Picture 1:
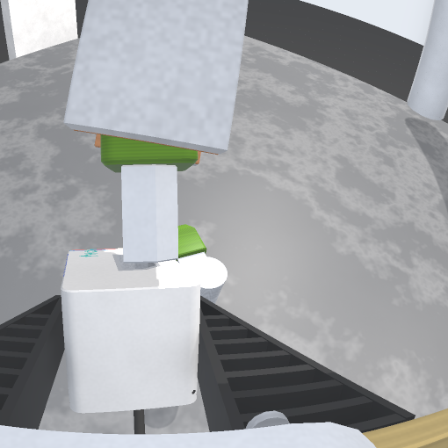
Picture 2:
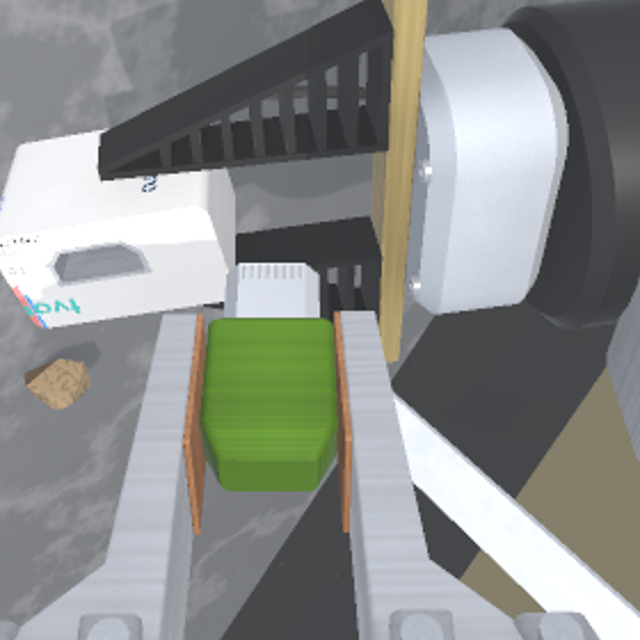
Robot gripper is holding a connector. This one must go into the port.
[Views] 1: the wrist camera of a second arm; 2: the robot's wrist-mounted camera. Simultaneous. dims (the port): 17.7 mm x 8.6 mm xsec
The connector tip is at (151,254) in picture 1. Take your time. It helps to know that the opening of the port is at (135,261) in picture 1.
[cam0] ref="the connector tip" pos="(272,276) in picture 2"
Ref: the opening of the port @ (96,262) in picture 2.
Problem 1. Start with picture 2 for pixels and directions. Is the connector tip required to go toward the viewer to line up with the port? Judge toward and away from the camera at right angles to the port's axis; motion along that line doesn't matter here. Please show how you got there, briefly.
Picture 2: tip at (272,276), port at (96,262)
Picture 1: tip at (151,254), port at (135,261)
Let g be the gap along the axis, d the offset away from picture 2's camera, and s the offset to the right in picture 2
s ≈ 34.3 mm
In picture 2 it looks -1.8 mm out along the axis: 0.76 g + 0.64 d - 0.09 s = -1.8
In picture 1 it looks 2.7 mm across the axis (right is positive): -0.98 d - 0.18 s = 2.7
Solving: g = 9.3 mm, d = -9.1 mm
Final answer: no
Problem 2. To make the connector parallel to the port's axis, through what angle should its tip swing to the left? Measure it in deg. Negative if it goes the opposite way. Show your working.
Tip at (272,276)
30 mm back along its center line: (269,421)
If it were straight, that would be at (278,419)
The difference has a component of 8.8 px to the left
At about 6.11 px/mm, that's 8.8 / 6.11 = 1.4 mm
Its back end leans asin(1.4 / 30) = 3° that way, so its tip points to the right
Final answer: 3
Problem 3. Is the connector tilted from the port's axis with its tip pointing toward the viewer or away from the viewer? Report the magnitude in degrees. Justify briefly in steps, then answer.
Tip at (272,276)
30 mm back along its center line: (269,421)
If it were straight, that would be at (278,419)
The difference has a component of 1.8 px away from the viewer
At about 3.39 px/mm, that's 1.8 / 3.39 = 0.5 mm
Its back end leans asin(0.5 / 30) = 1° that way, so its tip points toward the viewer
Final answer: toward, 1 deg
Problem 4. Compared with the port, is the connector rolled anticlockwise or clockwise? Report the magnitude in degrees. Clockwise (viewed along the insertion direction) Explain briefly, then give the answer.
Across its tip, its midline runs from (226,276) to (318,276)
Matched to the port, that would run from (228,281) to (317,271)
So it's rolled about 10° clockwise
Final answer: clockwise, 10 deg
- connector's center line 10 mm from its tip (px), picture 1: (150,195)
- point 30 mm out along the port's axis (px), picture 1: (133,145)
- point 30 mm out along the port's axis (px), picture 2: (74,395)
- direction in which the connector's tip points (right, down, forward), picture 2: [0.01, -0.66, 0.75]
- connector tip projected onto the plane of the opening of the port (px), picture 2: (271,241)
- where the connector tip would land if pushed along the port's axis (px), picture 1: (151,304)
